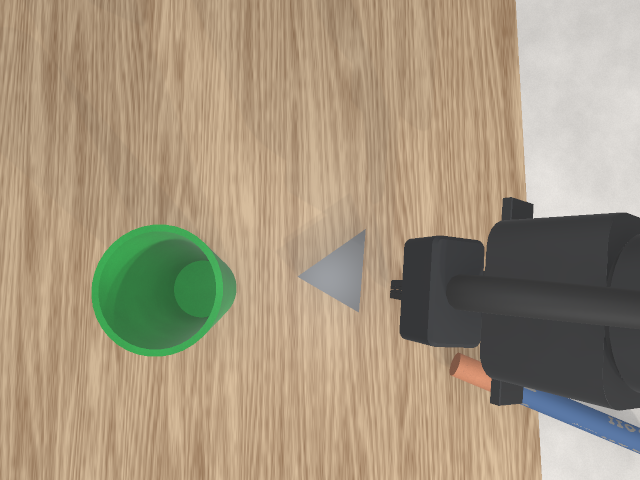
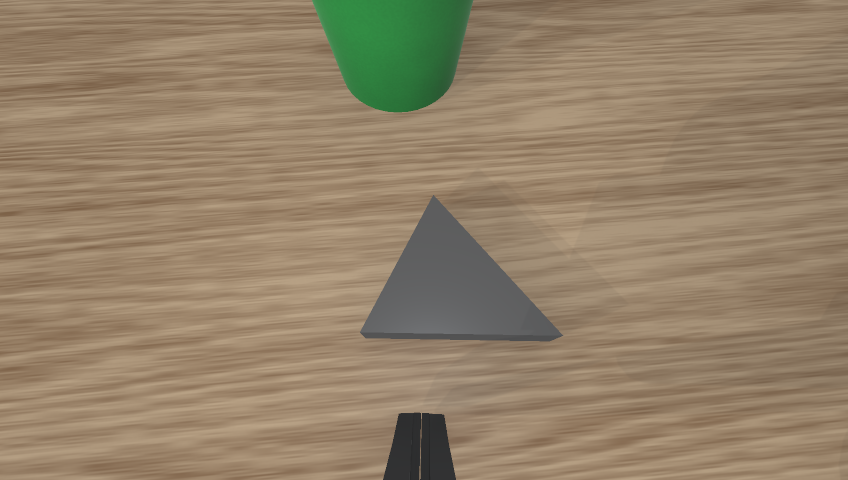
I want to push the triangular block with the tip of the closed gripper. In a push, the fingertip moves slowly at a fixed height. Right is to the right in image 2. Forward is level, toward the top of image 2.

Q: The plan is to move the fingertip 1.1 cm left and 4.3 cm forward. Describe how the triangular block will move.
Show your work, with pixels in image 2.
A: The push goes from [421, 420] to [387, 270].
In image 2, it goes mostly up.
The center of mass is at [449, 288].
The push's line passes left of the center of mass.
Pushing up, left of the center of mass, turns it clockwise.
Answer: It slides, and turns clockwise by about 40° (seen from above).
